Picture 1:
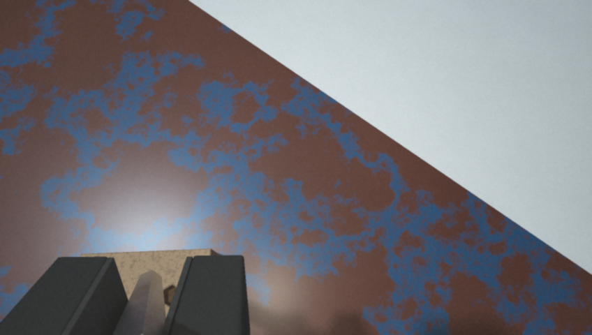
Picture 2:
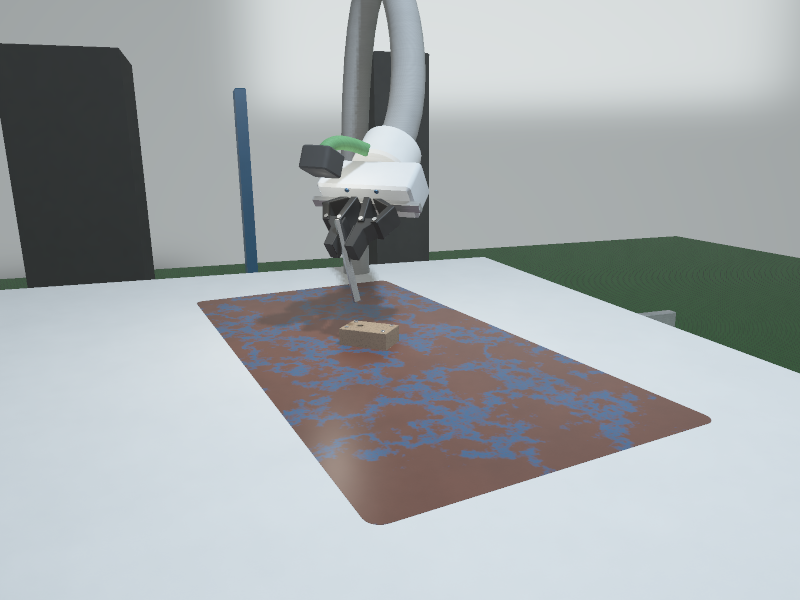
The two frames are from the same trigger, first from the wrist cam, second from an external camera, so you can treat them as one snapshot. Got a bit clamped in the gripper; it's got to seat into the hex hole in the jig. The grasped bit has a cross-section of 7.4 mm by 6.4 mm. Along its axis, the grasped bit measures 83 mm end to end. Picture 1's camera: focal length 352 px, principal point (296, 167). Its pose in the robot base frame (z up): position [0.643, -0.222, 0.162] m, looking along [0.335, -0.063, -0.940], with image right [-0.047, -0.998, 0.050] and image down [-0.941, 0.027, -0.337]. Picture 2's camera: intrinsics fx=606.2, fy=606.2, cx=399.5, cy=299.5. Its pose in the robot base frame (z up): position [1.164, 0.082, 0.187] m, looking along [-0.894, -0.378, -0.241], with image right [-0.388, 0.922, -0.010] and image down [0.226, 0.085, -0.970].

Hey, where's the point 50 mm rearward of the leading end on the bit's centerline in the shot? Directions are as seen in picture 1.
(144, 311)

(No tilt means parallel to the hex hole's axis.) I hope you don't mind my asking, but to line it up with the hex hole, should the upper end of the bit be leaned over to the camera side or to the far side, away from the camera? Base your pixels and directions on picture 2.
Camera side

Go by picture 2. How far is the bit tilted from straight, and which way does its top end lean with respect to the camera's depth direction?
16 degrees, top end away from the camera

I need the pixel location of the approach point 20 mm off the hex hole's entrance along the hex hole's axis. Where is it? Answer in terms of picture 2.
(359, 305)

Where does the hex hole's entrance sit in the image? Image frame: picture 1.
(170, 295)

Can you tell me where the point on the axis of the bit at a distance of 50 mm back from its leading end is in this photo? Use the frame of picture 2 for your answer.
(345, 252)

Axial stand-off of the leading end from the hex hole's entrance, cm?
2.53 cm

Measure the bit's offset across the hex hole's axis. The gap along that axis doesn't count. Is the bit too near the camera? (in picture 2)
Yes

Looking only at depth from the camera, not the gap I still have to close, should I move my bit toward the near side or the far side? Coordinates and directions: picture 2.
Toward the far side.

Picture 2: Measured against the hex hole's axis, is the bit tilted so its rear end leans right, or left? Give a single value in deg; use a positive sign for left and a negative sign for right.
+12

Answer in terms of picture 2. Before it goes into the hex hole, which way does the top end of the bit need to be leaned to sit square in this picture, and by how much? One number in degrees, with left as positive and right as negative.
-12°

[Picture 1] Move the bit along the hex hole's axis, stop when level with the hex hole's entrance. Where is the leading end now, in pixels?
(172, 283)

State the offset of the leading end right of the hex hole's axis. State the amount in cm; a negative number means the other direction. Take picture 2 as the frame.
-0.22

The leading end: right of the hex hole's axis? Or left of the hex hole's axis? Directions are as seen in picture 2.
left

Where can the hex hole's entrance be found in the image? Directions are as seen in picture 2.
(360, 325)

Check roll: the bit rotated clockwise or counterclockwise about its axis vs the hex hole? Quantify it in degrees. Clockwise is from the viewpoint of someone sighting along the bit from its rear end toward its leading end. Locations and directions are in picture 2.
clockwise, 9°

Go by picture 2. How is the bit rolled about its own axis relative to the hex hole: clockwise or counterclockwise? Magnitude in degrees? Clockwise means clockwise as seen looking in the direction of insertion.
clockwise, 9°

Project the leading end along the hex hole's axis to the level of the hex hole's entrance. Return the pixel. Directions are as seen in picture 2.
(357, 326)

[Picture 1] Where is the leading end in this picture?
(149, 281)

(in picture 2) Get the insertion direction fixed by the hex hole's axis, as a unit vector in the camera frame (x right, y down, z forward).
[0.01, 0.97, 0.24]

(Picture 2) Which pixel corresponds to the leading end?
(357, 301)

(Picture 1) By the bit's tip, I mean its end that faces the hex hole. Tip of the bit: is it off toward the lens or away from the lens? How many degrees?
Away from the lens, 19°
